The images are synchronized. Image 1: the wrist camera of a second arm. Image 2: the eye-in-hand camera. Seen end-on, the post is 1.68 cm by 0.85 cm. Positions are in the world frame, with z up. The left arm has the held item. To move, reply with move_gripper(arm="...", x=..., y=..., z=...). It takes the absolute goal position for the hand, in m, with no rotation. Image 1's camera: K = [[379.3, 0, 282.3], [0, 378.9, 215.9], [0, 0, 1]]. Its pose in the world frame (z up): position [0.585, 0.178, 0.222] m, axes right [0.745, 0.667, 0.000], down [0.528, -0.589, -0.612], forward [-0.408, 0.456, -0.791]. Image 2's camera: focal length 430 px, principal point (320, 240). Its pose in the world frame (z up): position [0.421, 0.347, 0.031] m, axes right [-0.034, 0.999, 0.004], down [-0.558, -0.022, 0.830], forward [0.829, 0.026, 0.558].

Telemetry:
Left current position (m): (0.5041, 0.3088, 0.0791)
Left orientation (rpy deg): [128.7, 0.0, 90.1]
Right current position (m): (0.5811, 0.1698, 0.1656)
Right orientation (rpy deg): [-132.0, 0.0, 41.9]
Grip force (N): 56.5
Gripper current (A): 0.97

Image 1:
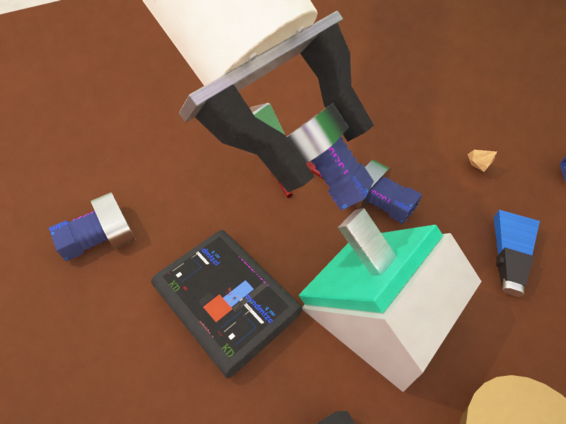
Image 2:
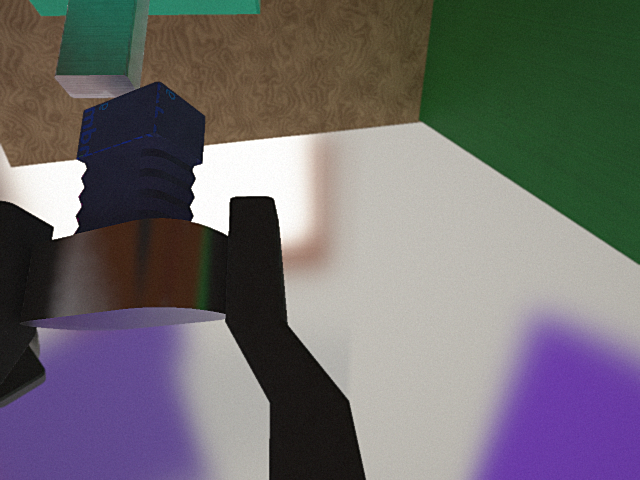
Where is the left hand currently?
(0.5041, 0.3088, 0.0791)
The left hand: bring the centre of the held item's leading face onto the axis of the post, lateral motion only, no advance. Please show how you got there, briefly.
Now at (0.5041, 0.3088, 0.0791)
Move by (-0.0009, -0.0114, -0.0011)
x: 0.5041 - 0.0009 = 0.5032
y: 0.3088 - 0.0114 = 0.2974
z: 0.0791 - 0.0011 = 0.0780
Answer: move_gripper(arm="left", x=0.5032, y=0.2974, z=0.0780)
